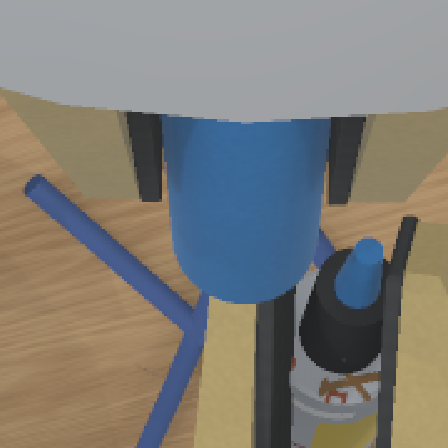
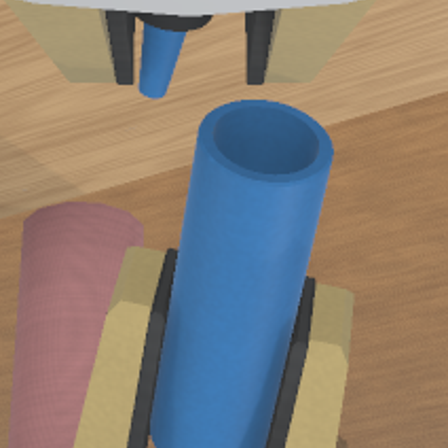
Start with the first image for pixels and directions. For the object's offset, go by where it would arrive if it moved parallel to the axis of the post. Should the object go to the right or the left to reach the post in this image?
The right

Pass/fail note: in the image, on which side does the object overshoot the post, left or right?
Left

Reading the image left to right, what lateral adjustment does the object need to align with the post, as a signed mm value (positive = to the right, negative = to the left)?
+12 mm

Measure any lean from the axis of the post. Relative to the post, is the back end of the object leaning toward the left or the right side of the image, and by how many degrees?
Toward the left side, 3 degrees

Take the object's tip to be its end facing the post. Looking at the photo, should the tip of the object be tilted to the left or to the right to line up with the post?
To the left.
